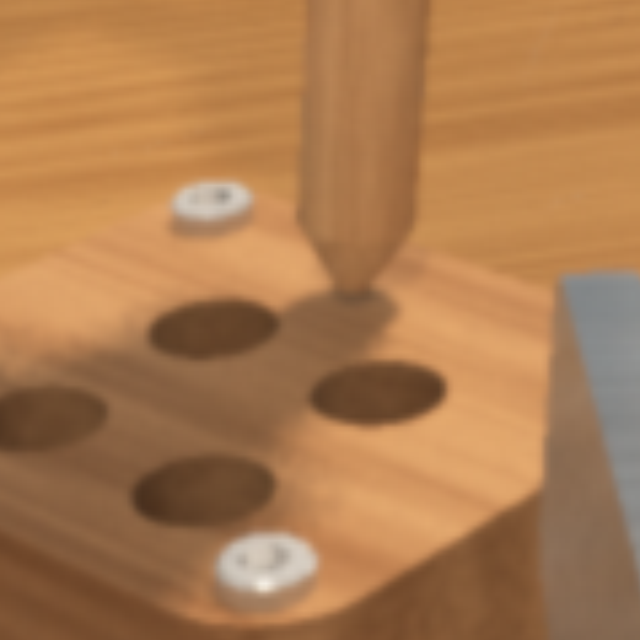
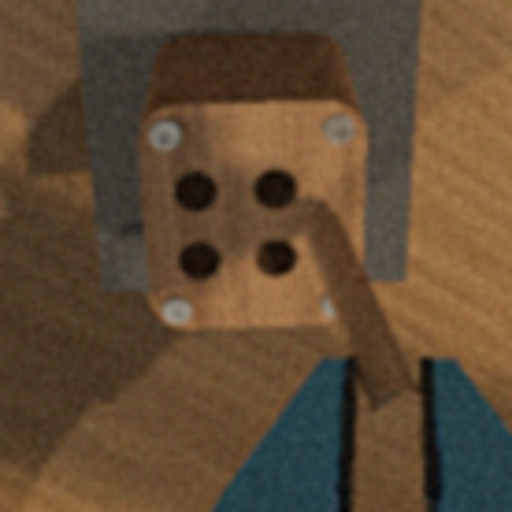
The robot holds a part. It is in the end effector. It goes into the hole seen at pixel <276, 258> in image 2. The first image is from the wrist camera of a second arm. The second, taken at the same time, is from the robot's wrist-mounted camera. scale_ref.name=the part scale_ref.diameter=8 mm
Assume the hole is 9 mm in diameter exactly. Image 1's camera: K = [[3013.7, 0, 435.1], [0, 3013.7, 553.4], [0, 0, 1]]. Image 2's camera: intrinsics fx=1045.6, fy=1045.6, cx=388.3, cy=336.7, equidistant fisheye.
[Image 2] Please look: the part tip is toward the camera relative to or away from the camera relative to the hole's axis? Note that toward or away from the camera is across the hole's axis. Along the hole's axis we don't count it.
toward
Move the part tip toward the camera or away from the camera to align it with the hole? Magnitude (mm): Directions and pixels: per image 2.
away, 9 mm
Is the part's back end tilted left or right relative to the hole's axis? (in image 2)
right
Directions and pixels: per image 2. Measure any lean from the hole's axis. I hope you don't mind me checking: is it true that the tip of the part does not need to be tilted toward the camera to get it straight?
Yes
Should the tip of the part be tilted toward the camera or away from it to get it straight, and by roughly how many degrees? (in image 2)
Away from the camera, 3.7°
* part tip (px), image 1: [352, 287]
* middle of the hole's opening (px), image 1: [378, 393]
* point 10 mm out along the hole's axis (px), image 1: [366, 253]
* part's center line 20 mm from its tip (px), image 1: [368, 4]
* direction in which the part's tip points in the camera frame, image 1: [-0.07, 0.88, 0.46]
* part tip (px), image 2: [317, 215]
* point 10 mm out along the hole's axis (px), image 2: [278, 283]
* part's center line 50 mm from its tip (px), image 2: [382, 370]
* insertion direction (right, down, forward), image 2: [-0.13, -0.56, 0.82]
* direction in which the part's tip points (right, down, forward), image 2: [-0.26, -0.59, 0.76]
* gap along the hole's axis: 1 mm
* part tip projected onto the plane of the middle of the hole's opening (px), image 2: [317, 212]
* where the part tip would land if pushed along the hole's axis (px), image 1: [353, 304]
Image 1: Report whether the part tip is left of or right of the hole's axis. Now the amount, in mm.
left, 1 mm
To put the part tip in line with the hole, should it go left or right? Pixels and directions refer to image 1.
right
